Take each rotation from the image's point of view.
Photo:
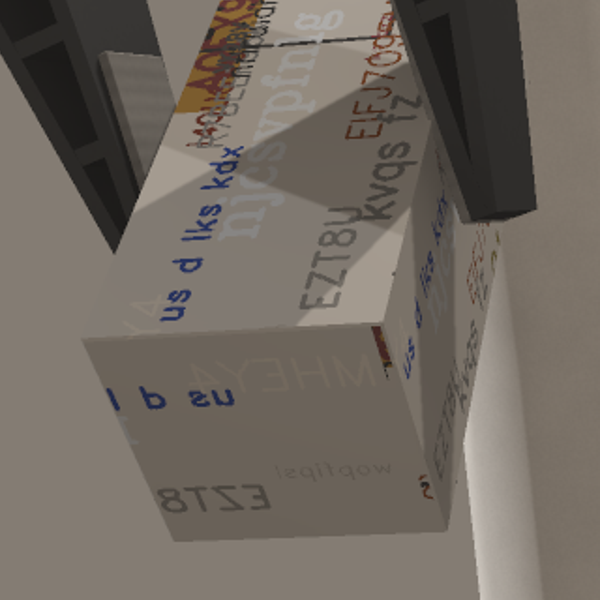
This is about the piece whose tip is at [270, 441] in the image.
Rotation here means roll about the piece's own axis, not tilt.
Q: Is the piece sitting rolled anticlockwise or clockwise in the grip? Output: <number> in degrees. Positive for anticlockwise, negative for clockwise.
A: -19.4
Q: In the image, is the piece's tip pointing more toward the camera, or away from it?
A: Toward
